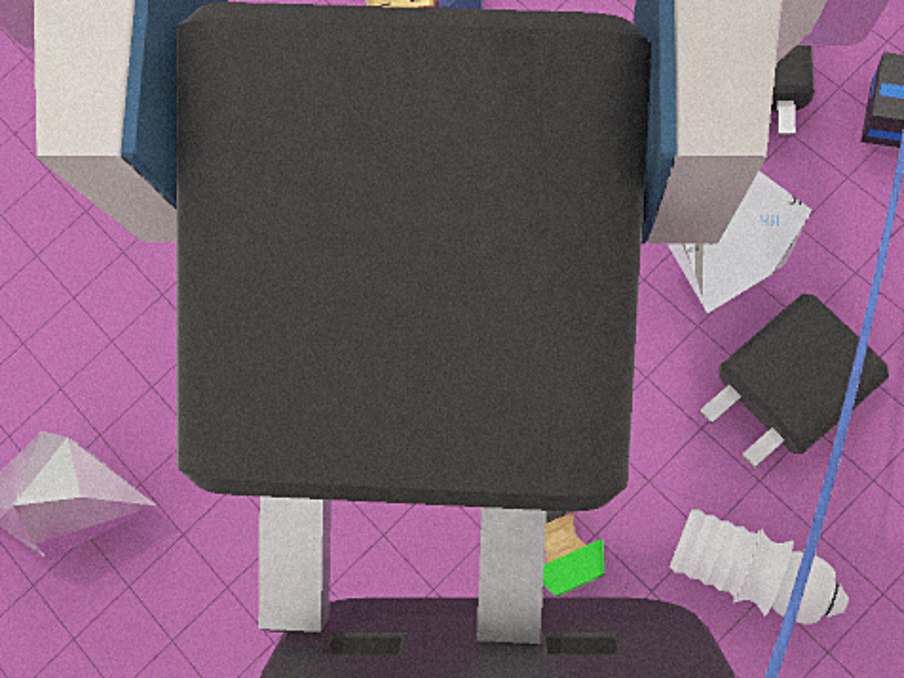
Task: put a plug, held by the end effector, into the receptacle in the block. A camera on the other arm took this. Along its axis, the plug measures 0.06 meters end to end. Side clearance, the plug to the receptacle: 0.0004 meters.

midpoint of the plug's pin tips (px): x=401, y=633
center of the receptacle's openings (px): x=473, y=643
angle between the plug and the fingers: 17.4°
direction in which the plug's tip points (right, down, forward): [-0.04, 0.99, 0.12]

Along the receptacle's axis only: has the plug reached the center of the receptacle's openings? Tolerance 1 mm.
yes
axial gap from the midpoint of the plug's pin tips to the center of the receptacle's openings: 0.7 mm
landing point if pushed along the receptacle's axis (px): x=401, y=639

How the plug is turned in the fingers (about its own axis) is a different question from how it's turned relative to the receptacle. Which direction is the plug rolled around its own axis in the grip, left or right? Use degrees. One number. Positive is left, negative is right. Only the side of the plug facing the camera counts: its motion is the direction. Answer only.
0.0

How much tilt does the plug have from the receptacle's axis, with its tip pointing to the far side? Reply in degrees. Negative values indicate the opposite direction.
-0.1

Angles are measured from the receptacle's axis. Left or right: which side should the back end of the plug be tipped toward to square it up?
Left

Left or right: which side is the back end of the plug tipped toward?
Right

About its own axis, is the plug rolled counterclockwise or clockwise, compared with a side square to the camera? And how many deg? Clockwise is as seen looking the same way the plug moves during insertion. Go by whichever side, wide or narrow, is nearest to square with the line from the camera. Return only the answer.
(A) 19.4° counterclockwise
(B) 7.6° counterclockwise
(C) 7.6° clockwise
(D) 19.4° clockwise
C

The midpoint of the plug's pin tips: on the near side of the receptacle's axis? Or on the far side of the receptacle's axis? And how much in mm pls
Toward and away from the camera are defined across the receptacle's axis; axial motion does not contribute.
far side, 1.3 mm

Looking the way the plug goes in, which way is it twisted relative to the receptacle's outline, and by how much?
Clockwise, 2.7°

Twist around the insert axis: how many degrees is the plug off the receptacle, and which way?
2.7°, clockwise
